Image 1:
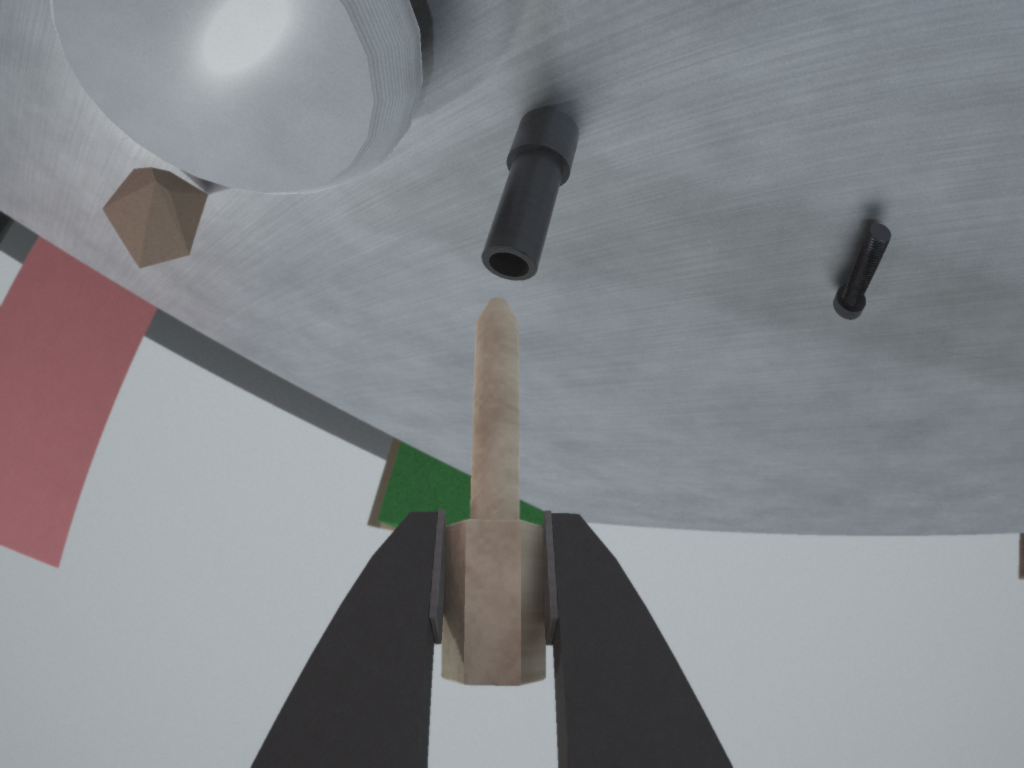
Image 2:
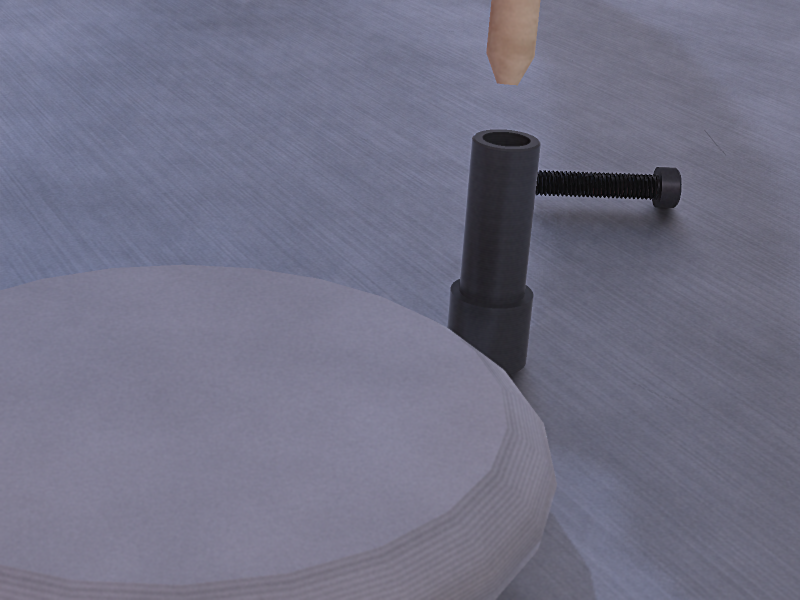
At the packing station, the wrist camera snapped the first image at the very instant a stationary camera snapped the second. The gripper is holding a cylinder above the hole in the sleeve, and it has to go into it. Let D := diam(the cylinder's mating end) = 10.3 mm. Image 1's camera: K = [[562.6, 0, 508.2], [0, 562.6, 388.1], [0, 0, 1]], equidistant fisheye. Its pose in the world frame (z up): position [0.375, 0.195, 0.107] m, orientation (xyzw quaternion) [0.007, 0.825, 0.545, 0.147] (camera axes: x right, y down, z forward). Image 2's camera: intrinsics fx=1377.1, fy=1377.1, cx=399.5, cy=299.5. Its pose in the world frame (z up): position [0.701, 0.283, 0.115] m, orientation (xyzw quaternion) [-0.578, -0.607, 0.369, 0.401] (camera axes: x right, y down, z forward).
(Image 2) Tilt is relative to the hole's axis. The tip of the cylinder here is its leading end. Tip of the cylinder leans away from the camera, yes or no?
No
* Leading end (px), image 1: (497, 302)
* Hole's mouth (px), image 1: (508, 264)
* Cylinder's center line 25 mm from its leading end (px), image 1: (496, 397)
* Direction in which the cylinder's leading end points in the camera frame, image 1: [0.00, -0.92, 0.39]
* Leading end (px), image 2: (507, 84)
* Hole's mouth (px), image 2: (506, 139)
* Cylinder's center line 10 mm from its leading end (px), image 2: (512, 36)
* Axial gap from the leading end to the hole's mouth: 12 mm
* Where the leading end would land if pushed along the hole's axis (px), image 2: (502, 138)
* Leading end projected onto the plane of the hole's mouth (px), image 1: (509, 262)
